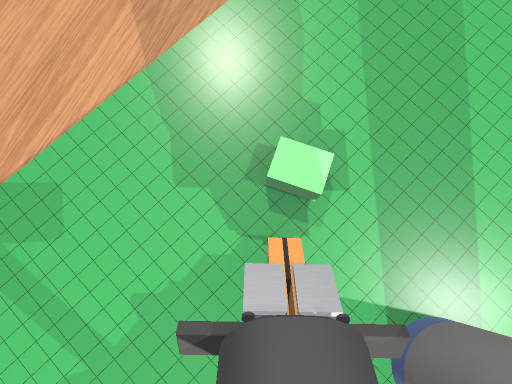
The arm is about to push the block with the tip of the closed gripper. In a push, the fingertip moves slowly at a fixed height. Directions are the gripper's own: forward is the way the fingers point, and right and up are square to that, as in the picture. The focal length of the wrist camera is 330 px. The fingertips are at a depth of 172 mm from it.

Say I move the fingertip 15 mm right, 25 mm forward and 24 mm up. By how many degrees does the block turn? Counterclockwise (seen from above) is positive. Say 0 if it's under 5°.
24

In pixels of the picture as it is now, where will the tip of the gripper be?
[311, 186]

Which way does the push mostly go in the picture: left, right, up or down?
up

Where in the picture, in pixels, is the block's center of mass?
[298, 169]

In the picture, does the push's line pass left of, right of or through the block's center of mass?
Right of it

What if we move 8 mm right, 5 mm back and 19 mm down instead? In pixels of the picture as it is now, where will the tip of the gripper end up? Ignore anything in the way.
[296, 284]

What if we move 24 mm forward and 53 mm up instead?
[287, 137]
